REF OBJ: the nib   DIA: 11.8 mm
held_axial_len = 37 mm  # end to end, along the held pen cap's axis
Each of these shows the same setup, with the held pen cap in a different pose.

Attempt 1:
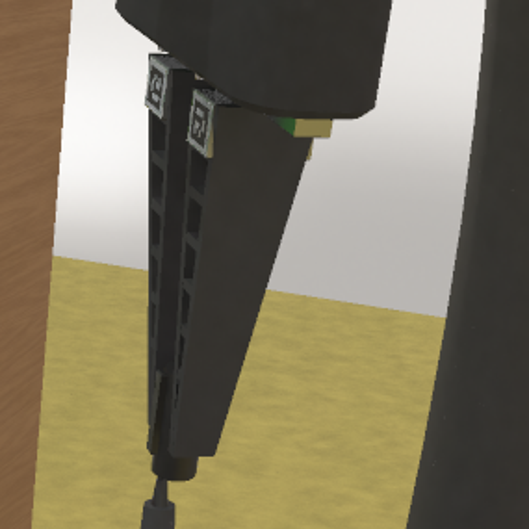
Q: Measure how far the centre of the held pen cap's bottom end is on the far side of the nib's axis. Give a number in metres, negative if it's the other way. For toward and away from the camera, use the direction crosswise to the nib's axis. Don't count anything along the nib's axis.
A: 0.0021

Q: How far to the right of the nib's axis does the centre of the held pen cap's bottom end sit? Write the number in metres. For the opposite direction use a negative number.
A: 0.0035
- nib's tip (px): [162, 478]

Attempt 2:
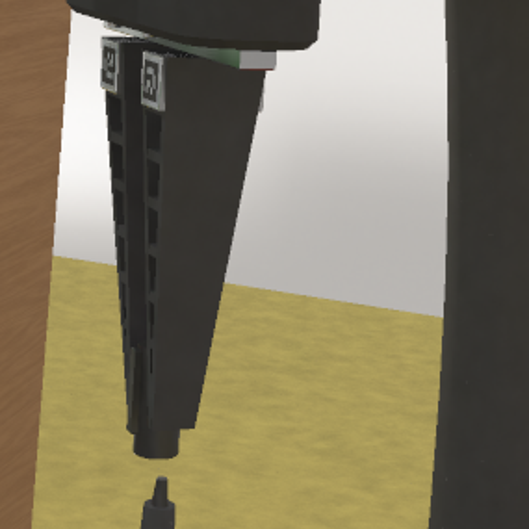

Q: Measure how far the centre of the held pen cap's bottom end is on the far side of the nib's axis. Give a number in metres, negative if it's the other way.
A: 0.0006

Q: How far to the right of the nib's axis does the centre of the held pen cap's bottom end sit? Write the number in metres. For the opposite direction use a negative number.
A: -0.0029
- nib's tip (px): [162, 478]

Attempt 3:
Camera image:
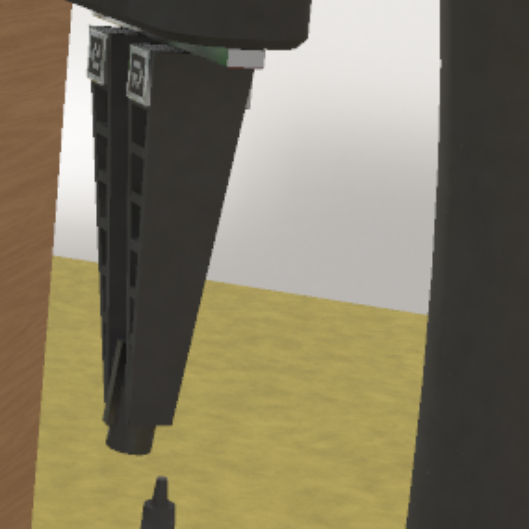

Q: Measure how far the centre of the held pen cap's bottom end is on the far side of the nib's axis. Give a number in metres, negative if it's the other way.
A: -0.0051

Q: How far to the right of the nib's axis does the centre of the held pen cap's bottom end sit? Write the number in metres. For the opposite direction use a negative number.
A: -0.0119
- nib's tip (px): [162, 478]

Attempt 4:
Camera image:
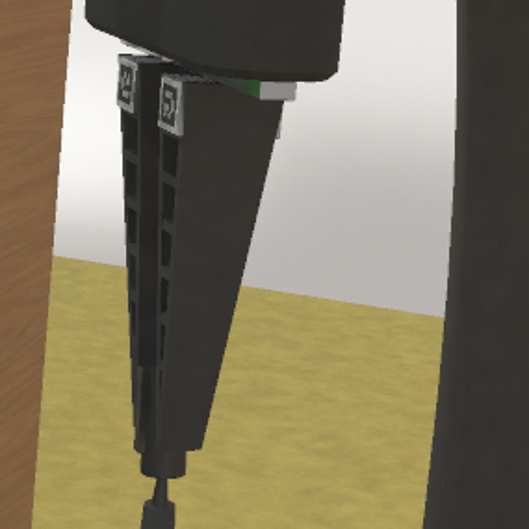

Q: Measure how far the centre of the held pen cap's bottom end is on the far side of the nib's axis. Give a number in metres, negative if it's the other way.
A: -0.0002

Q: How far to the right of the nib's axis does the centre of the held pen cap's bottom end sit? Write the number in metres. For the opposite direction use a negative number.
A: 0.0001
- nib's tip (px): [162, 478]

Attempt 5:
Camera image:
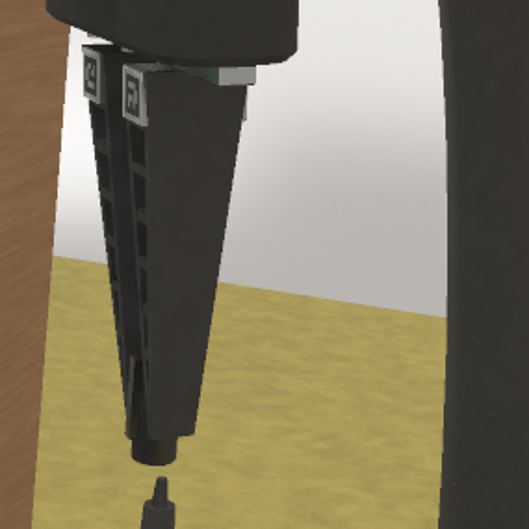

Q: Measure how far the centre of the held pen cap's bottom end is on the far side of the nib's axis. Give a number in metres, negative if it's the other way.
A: 0.0032

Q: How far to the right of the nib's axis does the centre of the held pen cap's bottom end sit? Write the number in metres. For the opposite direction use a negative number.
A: -0.0035
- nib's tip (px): [162, 478]

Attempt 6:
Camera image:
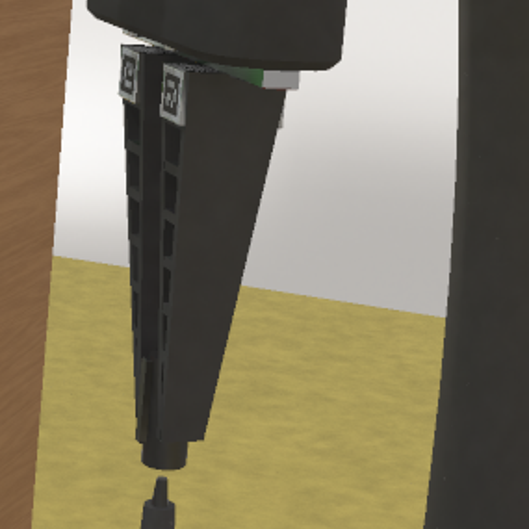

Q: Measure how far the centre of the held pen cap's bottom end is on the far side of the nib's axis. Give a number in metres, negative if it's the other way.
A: 0.0000

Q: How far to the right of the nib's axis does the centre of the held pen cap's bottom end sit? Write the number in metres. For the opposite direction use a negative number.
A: 0.0000
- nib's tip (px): [162, 478]

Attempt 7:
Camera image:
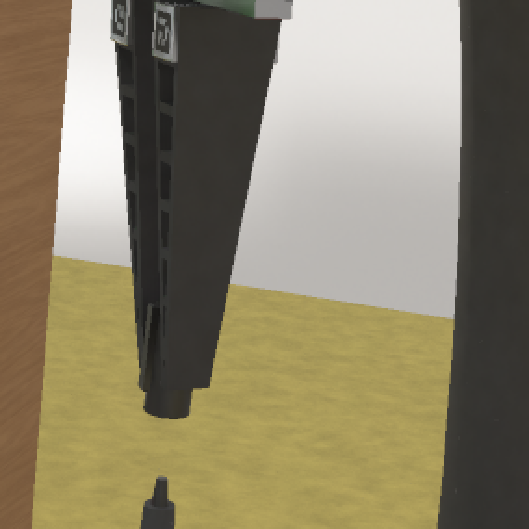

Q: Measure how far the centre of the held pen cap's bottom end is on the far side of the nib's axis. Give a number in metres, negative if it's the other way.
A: -0.0092

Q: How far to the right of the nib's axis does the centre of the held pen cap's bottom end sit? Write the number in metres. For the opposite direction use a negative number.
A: -0.0005
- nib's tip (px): [162, 478]

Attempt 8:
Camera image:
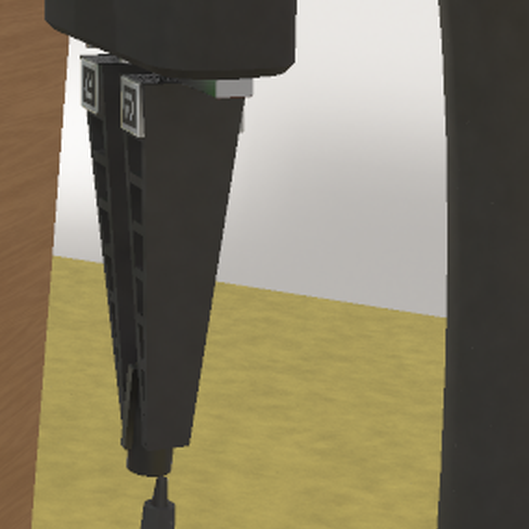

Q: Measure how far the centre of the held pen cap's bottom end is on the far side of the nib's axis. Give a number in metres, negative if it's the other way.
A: 0.0016

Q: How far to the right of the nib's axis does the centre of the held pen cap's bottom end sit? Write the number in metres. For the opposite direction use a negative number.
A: -0.0047
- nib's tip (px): [162, 478]
